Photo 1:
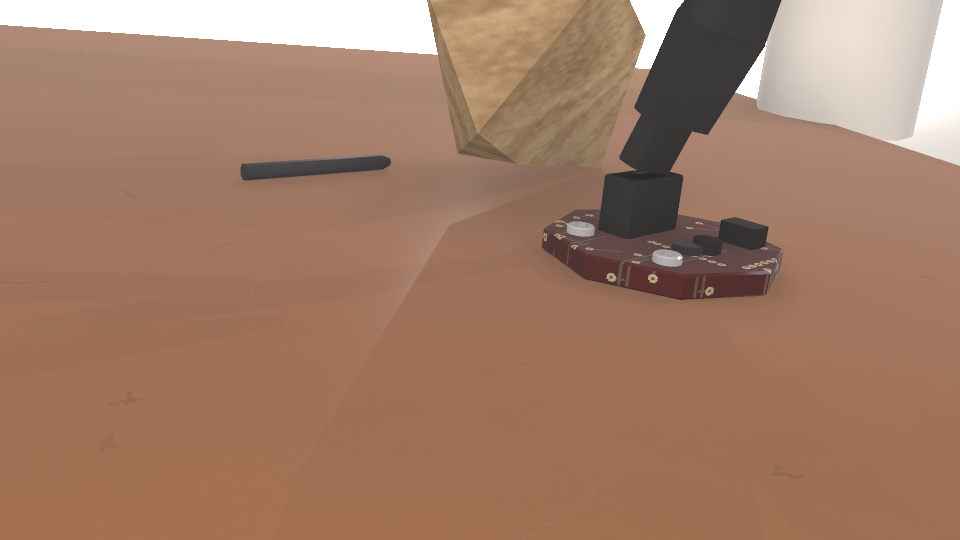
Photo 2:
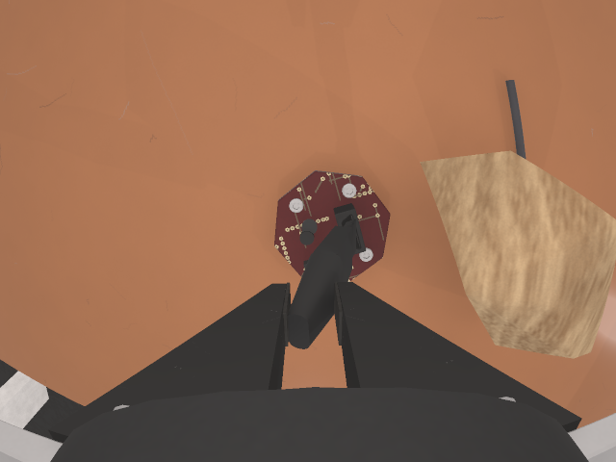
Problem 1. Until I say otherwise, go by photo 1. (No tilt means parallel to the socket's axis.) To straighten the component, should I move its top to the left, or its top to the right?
Top to the left
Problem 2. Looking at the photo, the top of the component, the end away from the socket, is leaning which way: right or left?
right
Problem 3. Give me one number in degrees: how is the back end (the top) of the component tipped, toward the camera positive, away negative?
+8°
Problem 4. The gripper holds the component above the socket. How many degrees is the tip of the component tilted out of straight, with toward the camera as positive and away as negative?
-8°
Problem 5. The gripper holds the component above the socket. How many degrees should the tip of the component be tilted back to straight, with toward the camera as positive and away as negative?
+8°
